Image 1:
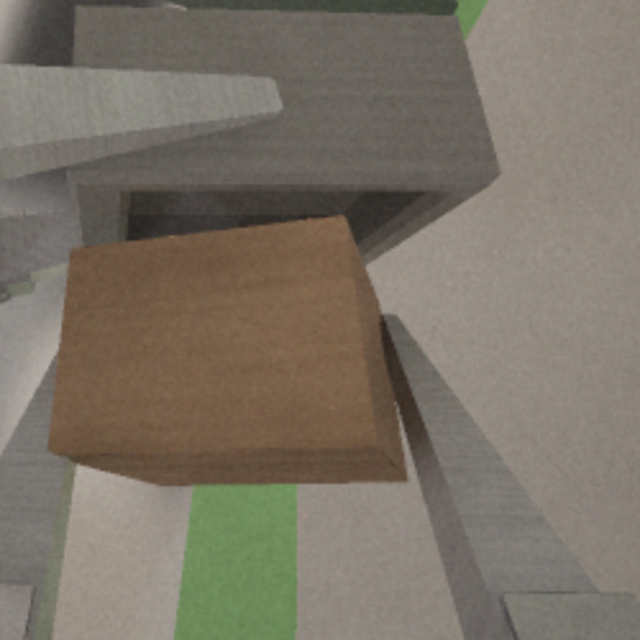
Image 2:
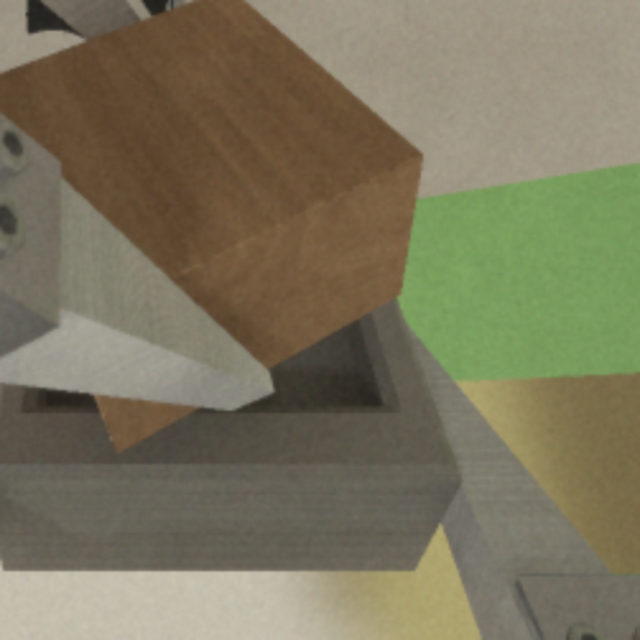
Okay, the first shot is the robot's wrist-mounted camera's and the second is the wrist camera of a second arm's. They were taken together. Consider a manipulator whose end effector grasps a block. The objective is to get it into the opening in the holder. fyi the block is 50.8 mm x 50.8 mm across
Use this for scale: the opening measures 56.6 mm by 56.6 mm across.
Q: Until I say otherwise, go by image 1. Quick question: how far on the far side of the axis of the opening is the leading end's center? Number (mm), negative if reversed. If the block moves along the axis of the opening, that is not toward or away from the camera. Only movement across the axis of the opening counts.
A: -3
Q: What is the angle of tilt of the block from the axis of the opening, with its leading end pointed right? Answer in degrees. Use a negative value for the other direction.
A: +2
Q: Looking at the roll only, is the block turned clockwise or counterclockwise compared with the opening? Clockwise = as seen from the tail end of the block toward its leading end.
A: Counterclockwise
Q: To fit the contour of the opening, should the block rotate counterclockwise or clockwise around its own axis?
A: Clockwise
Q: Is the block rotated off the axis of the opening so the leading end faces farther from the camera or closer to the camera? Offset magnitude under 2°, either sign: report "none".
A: Farther
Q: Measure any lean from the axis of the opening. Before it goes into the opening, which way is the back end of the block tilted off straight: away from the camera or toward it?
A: The back end is tilted 8° toward the camera.
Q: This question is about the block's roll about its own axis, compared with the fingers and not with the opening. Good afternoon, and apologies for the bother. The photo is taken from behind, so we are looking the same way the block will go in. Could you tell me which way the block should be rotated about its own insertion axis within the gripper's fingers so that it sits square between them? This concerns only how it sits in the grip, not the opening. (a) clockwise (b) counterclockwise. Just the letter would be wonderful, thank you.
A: a
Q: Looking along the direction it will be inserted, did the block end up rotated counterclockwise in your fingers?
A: Yes
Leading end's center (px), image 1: (238, 277)
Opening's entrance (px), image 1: (259, 233)
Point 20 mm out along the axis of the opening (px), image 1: (268, 335)
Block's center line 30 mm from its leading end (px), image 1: (245, 449)
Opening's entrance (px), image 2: (198, 255)
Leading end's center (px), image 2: (190, 247)
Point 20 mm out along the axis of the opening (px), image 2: (203, 182)
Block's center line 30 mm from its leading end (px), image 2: (173, 128)
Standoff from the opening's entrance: 9 mm
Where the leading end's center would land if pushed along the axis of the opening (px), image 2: (188, 280)
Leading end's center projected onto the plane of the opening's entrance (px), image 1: (235, 231)
